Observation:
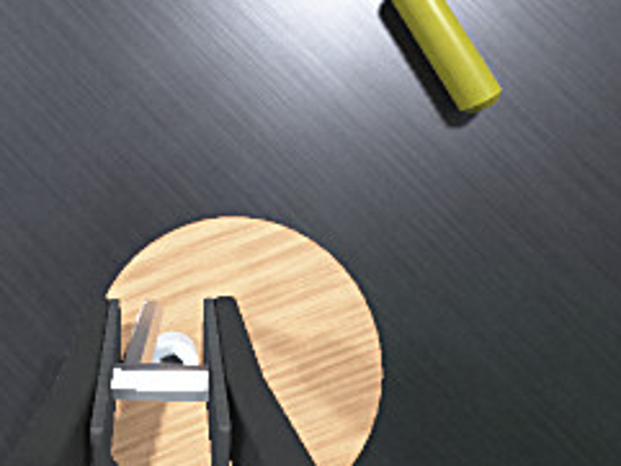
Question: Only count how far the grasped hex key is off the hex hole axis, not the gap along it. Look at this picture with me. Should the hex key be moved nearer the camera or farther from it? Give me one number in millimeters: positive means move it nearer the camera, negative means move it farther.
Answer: -14.8 mm
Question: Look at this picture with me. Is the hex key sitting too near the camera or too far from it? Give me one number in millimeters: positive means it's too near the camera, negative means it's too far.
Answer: +14.8 mm
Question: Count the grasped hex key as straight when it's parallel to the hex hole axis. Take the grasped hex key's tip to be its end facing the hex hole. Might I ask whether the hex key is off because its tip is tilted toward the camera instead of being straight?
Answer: Yes
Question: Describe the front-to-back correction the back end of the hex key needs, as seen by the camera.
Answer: Leaning toward the camera
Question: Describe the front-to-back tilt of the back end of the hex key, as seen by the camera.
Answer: Leaning away from the camera
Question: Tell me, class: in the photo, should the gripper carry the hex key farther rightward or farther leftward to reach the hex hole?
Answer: It should carry it farther rightward.
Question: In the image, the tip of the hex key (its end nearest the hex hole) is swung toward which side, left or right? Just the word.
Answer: right
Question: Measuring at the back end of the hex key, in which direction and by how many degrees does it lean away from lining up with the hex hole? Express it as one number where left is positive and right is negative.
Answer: +2°
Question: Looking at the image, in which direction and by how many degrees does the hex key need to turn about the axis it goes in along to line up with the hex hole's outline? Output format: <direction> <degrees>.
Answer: counterclockwise 20
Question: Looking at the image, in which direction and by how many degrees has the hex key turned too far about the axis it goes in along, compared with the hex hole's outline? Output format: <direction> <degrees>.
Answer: clockwise 20
